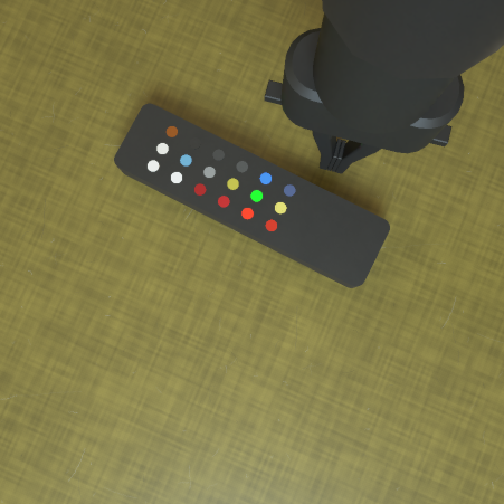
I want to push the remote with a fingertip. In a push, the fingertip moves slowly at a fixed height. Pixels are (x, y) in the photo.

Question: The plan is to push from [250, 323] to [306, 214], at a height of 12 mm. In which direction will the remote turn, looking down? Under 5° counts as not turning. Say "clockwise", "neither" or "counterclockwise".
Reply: counterclockwise
